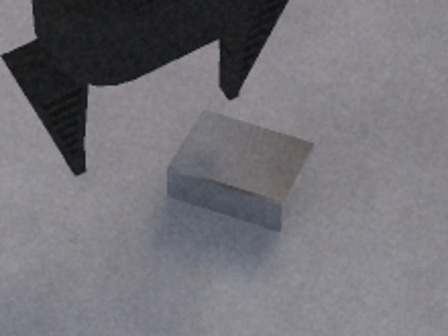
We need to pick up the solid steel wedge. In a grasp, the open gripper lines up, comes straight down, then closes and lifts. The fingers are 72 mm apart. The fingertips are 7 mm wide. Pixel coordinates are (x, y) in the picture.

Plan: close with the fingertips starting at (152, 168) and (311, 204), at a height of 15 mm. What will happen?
It's held firmly, and lifts cleanly.
